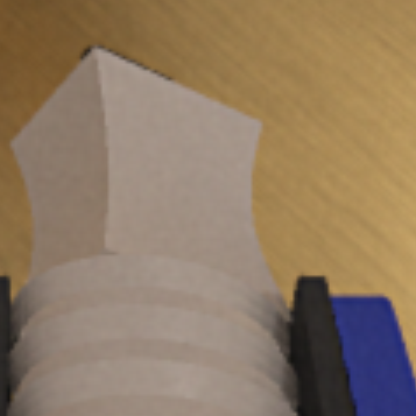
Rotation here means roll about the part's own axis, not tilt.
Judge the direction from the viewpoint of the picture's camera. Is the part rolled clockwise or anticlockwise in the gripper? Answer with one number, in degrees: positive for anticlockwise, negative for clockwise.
-32
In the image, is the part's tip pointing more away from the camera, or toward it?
away
